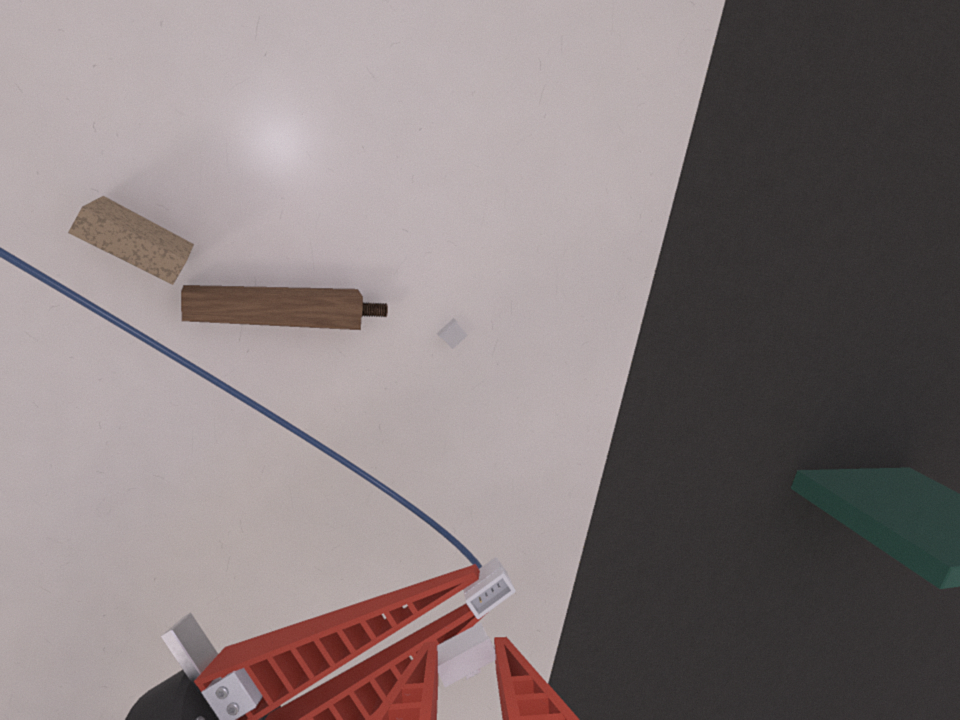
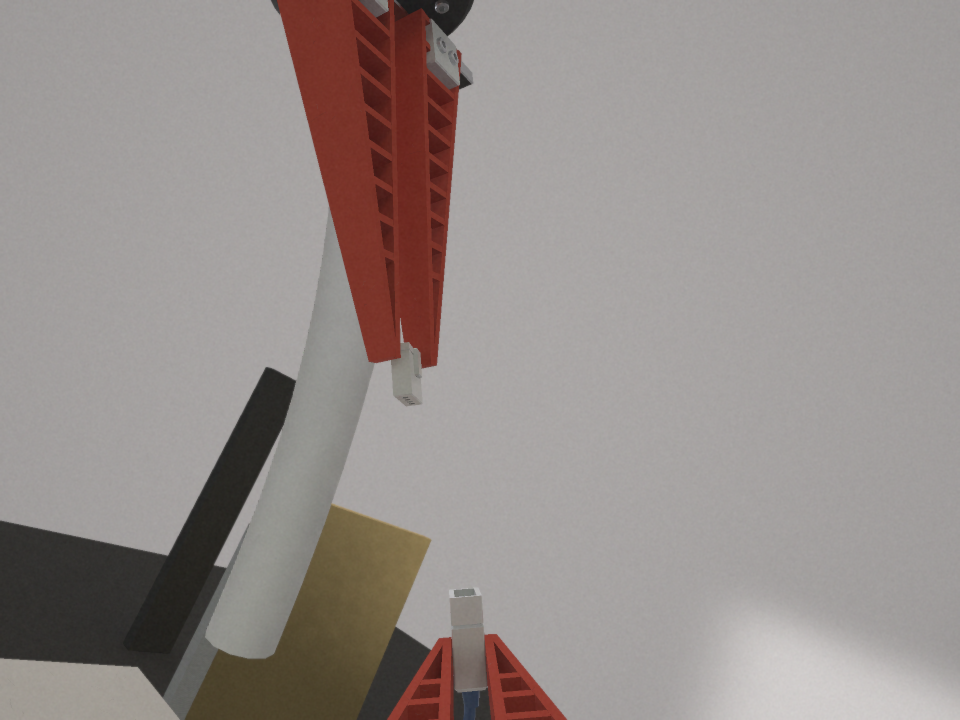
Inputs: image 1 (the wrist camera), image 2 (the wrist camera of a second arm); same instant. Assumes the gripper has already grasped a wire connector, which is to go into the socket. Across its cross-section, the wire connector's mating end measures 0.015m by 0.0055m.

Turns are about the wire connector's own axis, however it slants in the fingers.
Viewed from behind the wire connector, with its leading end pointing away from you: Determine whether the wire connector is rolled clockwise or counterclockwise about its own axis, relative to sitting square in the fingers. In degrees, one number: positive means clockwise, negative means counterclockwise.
-22
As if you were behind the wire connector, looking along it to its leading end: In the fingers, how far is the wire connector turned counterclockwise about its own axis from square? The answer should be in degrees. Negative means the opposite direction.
22
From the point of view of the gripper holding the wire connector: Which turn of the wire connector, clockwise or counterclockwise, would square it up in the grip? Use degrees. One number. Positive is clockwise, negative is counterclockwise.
22
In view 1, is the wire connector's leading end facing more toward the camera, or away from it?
away
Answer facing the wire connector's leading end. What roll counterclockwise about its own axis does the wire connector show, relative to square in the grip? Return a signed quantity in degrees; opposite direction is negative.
-22
